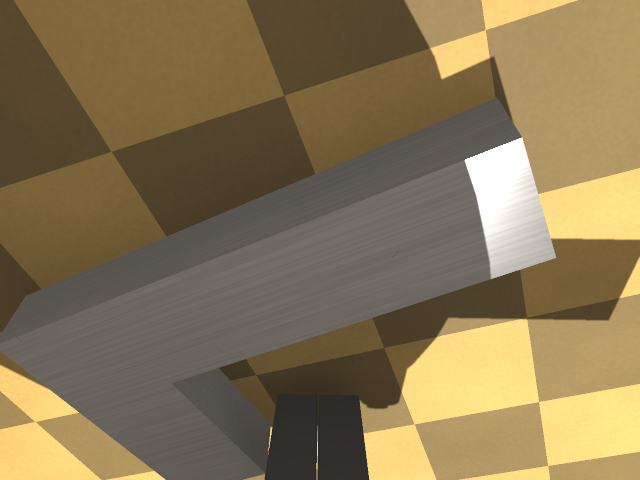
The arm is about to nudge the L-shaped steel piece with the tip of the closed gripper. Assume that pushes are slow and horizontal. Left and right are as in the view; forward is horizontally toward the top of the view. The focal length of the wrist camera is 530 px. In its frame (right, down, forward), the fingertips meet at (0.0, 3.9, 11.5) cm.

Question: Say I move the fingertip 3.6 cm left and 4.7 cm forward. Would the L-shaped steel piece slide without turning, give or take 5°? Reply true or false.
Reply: false
